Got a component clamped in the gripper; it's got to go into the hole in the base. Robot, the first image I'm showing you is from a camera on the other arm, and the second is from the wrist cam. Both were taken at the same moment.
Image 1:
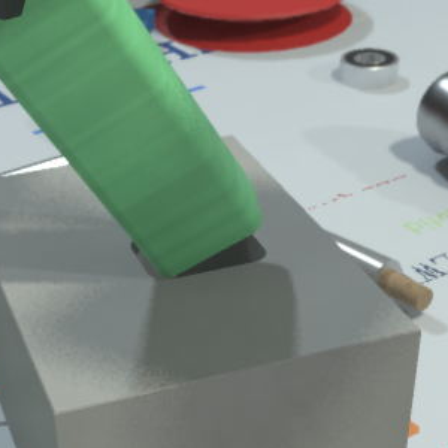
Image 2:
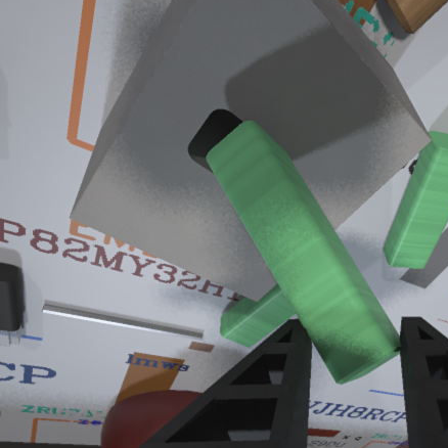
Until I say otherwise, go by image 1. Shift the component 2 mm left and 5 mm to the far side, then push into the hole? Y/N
No. Tilt the component's rear end 29° right and 12° to the far side, pivoting on its tip. Turn it 15° counterclockwise, as seen from its rear end. Then make that move, and push it straight in.

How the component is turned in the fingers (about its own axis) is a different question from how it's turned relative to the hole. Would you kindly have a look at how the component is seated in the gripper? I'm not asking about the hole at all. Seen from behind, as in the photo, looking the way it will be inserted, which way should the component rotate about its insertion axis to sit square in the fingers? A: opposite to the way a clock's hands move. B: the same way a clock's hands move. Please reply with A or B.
B

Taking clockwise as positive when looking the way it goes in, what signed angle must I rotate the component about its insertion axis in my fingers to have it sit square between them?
19°
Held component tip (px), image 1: (209,232)
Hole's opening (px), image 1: (197,248)
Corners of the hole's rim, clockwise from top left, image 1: (125,239), (238,217), (272,258), (153,282)
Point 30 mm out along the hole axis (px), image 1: (194,109)
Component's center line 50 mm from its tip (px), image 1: (63,38)
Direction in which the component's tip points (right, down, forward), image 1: [0.53, 0.57, 0.63]
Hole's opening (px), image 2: (240,157)
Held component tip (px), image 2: (248,155)
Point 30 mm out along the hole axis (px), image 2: (241,221)
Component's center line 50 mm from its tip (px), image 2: (337,303)
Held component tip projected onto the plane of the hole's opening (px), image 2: (247,143)
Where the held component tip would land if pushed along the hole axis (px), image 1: (209,259)

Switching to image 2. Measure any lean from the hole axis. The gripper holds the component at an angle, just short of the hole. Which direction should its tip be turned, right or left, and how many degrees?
Right, 25 degrees

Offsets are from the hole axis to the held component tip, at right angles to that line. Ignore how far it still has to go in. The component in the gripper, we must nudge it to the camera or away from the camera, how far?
Away from the camera, 5 mm.

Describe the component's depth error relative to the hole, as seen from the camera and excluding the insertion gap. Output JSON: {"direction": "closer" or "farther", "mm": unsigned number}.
{"direction": "closer", "mm": 5}
